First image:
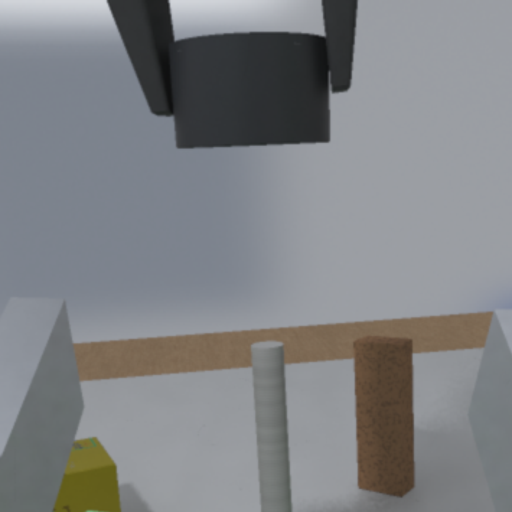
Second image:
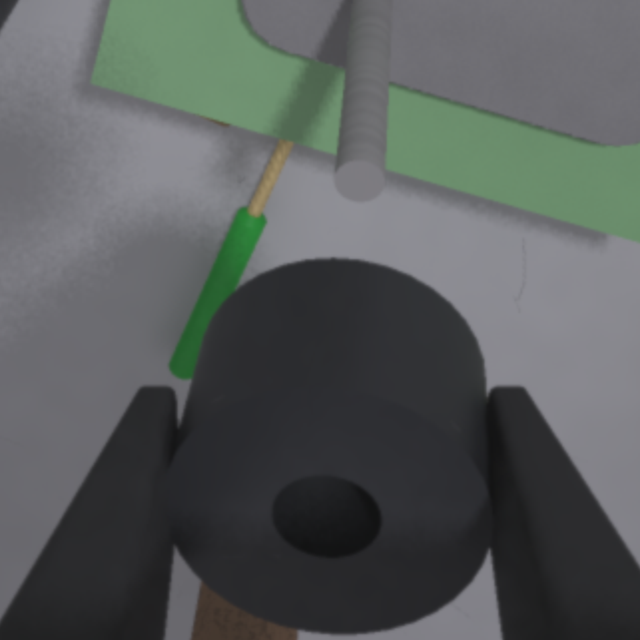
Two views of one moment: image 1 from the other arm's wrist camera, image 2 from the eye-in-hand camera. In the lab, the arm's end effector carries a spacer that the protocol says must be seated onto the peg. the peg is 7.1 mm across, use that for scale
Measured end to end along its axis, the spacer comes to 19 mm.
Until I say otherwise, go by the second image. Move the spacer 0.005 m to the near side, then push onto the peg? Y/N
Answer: No. That move goes the wrong way. Swing the spacer's back end 3° to the far side, pivoting on its leading end. Move the spacer 0.005 m to the far side. Then push it straight on.
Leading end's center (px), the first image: (253, 145)
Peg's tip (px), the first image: (267, 344)
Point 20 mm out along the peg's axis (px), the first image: (262, 252)
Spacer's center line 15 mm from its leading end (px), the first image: (249, 65)
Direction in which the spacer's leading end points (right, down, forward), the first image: [0.04, 0.96, 0.27]
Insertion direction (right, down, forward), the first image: [0.05, 0.98, 0.21]
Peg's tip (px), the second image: (359, 181)
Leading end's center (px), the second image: (341, 374)
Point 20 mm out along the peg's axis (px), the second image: (352, 277)
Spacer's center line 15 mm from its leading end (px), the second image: (329, 483)
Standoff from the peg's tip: 0.042 m
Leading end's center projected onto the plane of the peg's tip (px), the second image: (358, 149)
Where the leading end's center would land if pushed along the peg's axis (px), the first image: (265, 349)

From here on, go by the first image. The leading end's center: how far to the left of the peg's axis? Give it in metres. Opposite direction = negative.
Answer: 0.000

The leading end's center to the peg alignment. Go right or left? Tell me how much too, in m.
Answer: 0.000 m

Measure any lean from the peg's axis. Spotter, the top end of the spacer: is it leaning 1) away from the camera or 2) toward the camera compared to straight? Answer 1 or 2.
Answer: 2

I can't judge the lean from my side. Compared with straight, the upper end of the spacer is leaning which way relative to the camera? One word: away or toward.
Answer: toward
